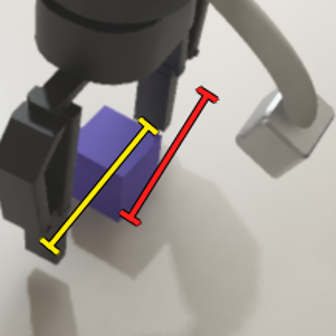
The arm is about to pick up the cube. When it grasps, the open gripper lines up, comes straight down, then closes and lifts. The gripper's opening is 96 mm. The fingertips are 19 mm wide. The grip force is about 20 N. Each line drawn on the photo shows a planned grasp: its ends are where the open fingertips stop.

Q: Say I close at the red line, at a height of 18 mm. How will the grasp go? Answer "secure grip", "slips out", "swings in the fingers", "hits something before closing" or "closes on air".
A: slips out
